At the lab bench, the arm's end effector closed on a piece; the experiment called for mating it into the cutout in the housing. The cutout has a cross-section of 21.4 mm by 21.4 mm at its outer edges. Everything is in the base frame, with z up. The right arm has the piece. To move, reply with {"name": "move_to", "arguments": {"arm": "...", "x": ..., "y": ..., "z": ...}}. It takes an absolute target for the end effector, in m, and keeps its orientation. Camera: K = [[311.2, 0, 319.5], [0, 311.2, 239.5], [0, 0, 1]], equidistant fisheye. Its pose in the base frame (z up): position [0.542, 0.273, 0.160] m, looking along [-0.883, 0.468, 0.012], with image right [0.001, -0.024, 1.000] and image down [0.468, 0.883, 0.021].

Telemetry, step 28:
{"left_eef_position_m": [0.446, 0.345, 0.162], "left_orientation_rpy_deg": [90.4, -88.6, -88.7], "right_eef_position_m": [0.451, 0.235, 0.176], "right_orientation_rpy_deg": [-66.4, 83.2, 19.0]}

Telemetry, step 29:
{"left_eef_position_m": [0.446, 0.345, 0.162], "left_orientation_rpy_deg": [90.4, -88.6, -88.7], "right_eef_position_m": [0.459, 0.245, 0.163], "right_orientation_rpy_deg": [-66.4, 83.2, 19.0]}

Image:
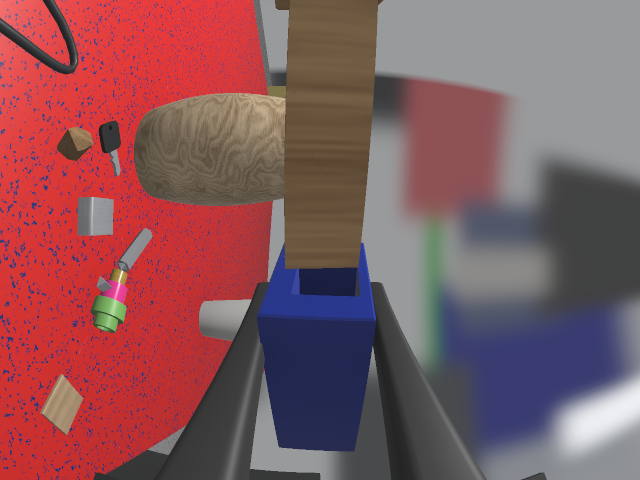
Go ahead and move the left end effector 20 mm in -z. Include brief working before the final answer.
Now at [0.446, 0.345, 0.162]
Move by [0.000, 0.000, -0.020]
x: 0.446 + 0.000 = 0.446
y: 0.345 + 0.000 = 0.345
z: 0.162 - 0.020 = 0.142
Final answer: {"name": "move_to", "arguments": {"arm": "left", "x": 0.446, "y": 0.345, "z": 0.142}}
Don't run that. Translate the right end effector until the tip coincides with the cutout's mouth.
{"name": "move_to", "arguments": {"arm": "right", "x": 0.455, "y": 0.257, "z": 0.166}}
